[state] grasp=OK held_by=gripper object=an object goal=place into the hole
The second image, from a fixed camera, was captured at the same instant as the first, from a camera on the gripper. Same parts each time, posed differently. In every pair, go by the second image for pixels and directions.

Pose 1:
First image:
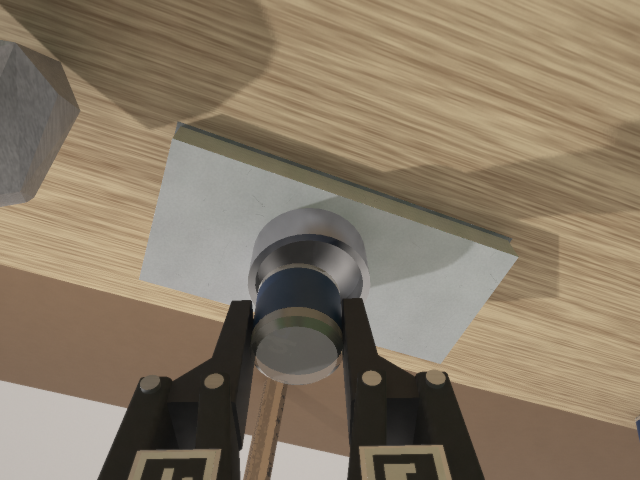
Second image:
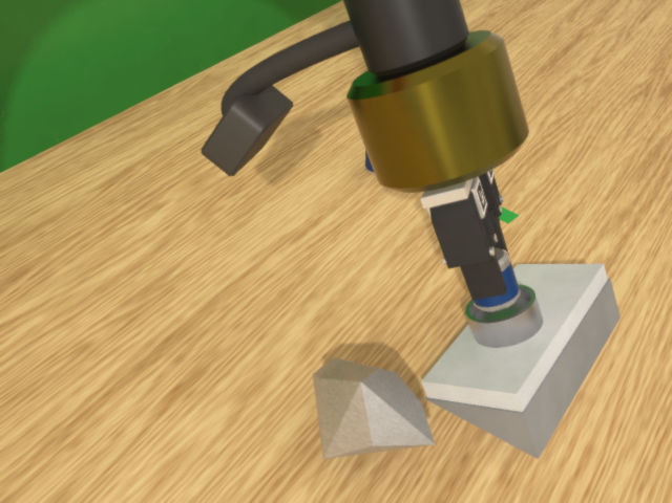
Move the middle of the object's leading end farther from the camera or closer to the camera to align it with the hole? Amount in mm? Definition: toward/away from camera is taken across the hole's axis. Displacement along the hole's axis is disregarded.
Farther, 3.3 mm
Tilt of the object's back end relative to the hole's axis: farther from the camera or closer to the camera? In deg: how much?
0 deg
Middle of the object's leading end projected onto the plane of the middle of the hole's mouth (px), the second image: (499, 305)
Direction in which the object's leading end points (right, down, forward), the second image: [0.36, 0.86, 0.36]
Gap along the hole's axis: 3.6 mm

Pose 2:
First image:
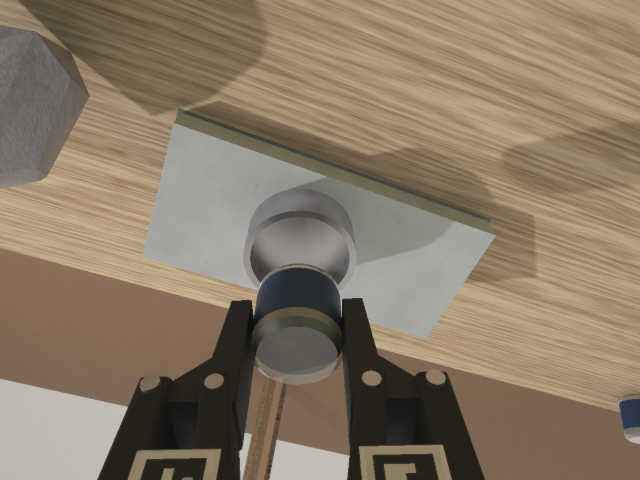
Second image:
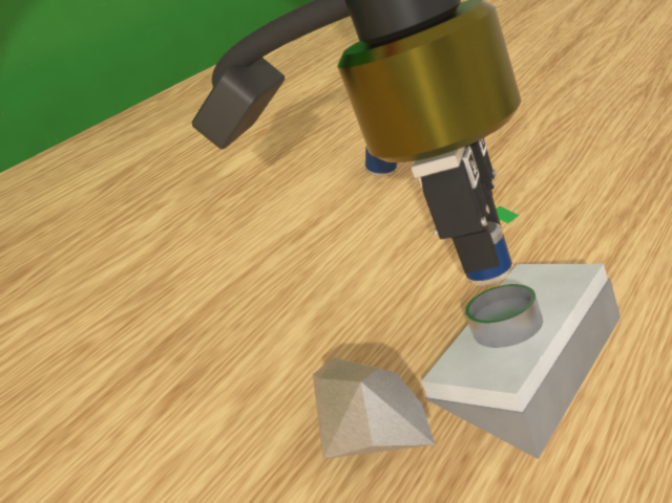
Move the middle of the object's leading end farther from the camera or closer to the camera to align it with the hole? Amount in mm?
0.0 mm
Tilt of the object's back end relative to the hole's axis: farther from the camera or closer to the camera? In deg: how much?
0 deg
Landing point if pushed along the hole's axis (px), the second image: (499, 302)
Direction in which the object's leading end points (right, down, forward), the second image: [0.36, 0.86, 0.35]
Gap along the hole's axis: 19.1 mm

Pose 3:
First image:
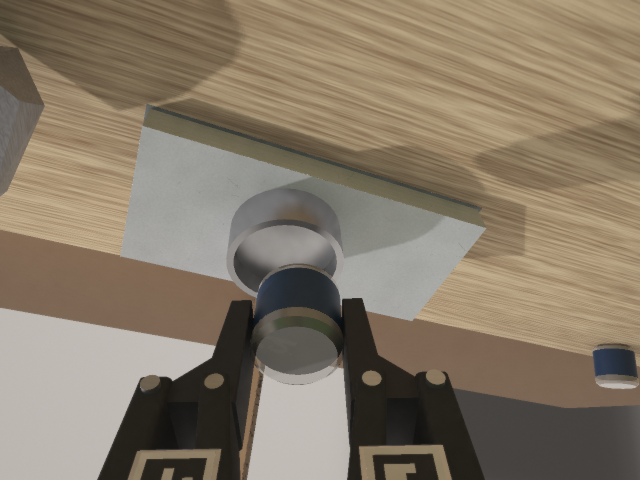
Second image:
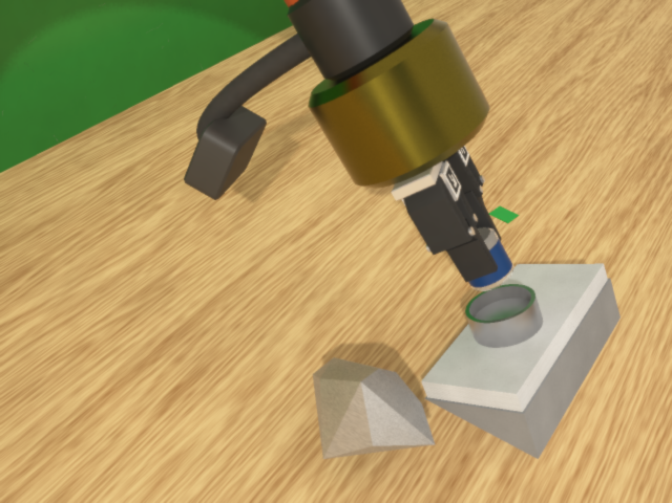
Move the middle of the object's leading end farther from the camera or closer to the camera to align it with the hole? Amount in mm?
Closer, 4.4 mm
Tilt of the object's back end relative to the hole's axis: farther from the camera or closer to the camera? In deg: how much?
0 deg
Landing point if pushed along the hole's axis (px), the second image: (500, 298)
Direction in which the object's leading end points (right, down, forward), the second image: [0.51, 0.80, 0.31]
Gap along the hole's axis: 13.8 mm

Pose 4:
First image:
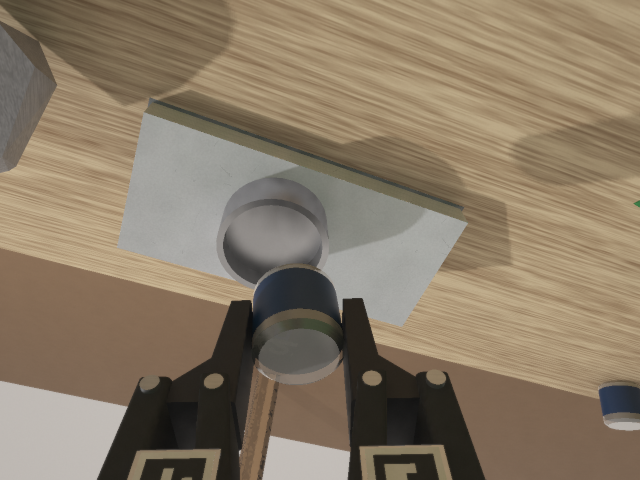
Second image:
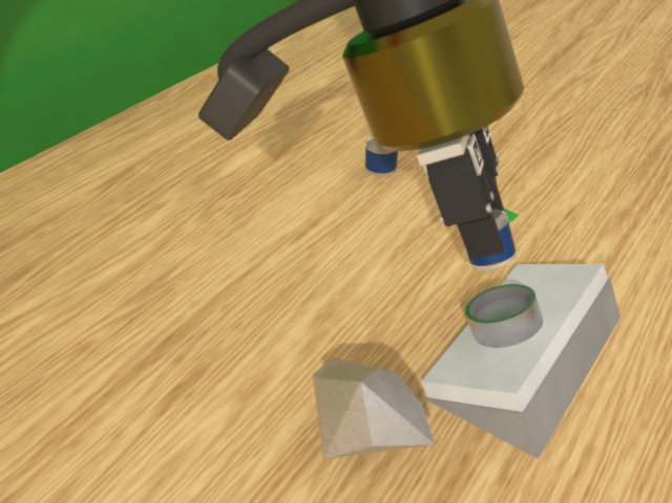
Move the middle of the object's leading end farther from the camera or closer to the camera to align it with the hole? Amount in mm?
Closer, 7.3 mm
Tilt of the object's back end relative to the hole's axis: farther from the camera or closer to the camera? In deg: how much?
Farther, 3 deg
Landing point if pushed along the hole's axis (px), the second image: (505, 295)
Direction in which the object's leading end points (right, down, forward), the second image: [0.32, 0.89, 0.32]
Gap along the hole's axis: 22.7 mm

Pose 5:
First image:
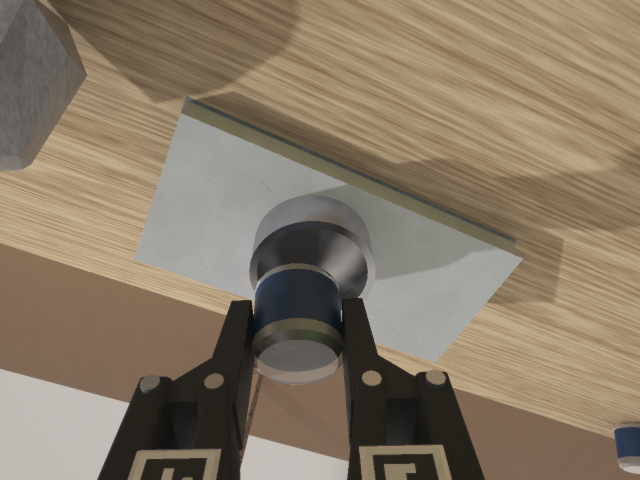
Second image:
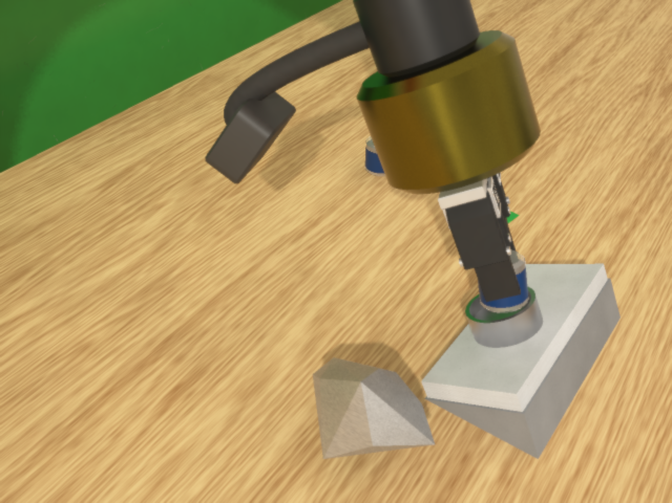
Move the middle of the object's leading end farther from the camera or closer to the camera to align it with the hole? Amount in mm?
Farther, 5.5 mm
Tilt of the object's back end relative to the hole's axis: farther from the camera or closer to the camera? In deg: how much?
0 deg
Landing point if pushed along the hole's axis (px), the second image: (505, 306)
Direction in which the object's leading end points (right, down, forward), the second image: [0.18, 0.90, 0.39]
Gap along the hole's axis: 2.2 mm
